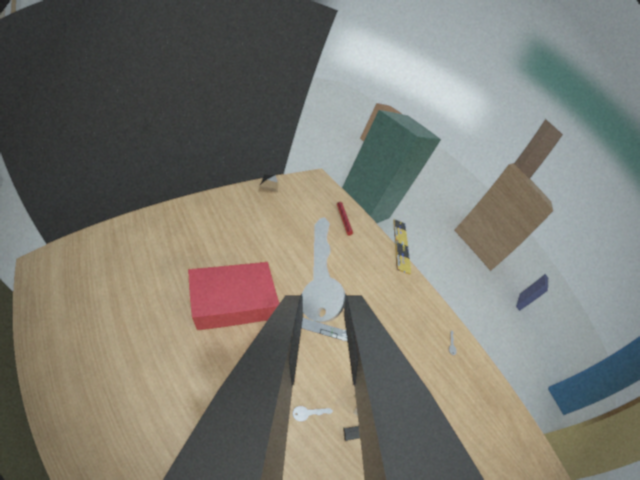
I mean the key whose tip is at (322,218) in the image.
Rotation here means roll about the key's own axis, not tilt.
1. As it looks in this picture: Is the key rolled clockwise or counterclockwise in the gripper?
counterclockwise
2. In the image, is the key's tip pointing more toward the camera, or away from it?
away
